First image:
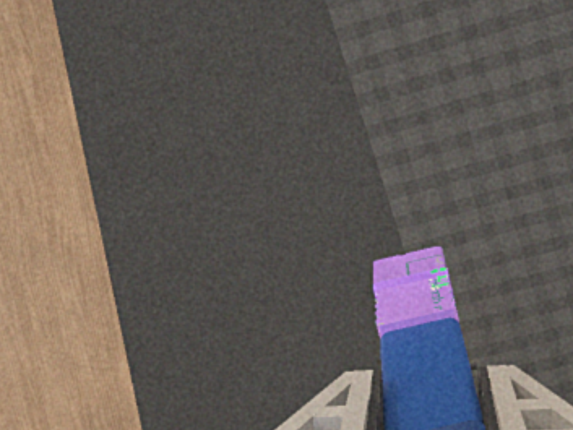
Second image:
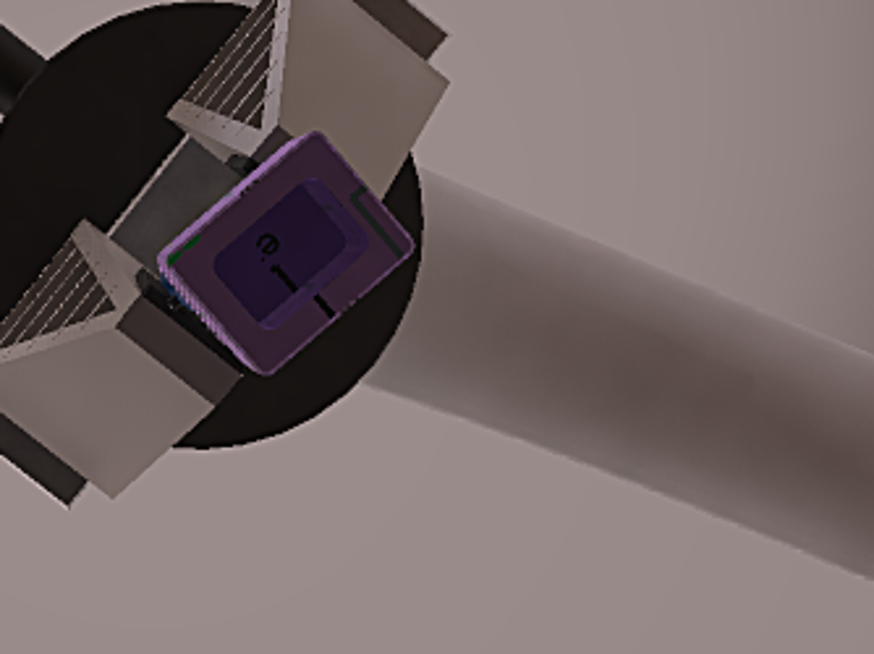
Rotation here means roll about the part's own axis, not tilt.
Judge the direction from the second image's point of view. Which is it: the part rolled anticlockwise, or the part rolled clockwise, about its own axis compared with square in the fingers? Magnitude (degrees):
Clockwise, 10.6 degrees
